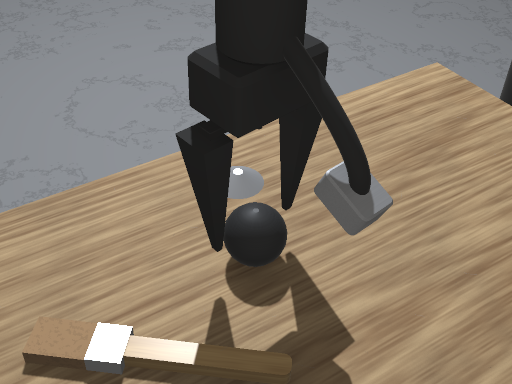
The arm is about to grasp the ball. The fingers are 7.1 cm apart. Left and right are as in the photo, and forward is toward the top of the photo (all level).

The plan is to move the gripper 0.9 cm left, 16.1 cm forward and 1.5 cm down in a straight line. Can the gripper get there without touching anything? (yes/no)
yes
